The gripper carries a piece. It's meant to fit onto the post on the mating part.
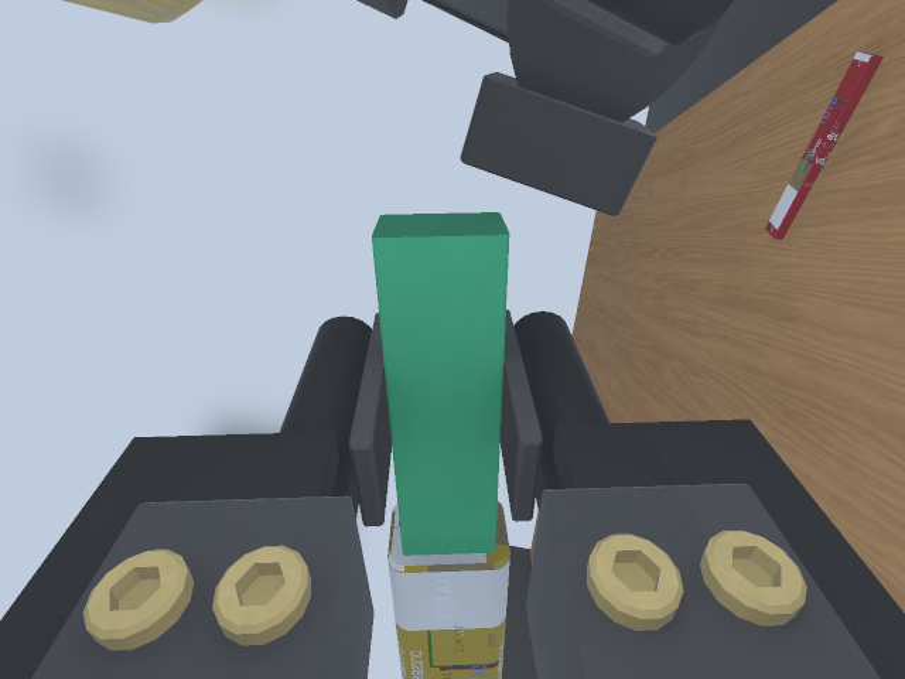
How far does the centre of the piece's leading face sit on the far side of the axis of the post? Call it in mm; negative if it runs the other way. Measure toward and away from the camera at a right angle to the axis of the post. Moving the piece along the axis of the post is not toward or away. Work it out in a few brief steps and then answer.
Leading end at (540, 176), post at (440, 224)
Gap along the axis ≈ 3.2 mm
Pushed straight on, it lands at (538, 202)
Its miss has a component of 22.1 px away from the camera
Scale that way ≈ 2.08 px/mm
Offset = 22.1 / 2.08 = 10.6 mm
Answer: 10.6

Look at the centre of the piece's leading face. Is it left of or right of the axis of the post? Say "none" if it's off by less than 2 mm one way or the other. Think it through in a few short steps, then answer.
Leading end at (540, 176), post at (440, 224)
Gap along the axis ≈ 3.2 mm
Pushed straight on, it lands at (538, 202)
Its miss has a component of 96.7 px right
Scale that way ≈ 8.27 px/mm
Offset = 96.7 / 8.27 = 11.7 mm
Answer: right

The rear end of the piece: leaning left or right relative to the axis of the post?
right

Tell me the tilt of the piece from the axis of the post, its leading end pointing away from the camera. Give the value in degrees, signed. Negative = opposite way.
4

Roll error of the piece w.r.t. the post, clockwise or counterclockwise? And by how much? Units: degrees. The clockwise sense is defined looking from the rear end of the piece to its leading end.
12° clockwise
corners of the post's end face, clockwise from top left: (380, 214), (499, 212), (510, 234), (370, 237)
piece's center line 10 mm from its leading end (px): (573, 91)
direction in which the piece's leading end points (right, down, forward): [-0.28, 0.79, 0.54]
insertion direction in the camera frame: [0.01, 0.87, 0.48]
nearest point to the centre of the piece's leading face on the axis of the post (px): (439, 194)
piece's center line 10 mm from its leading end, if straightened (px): (546, 87)
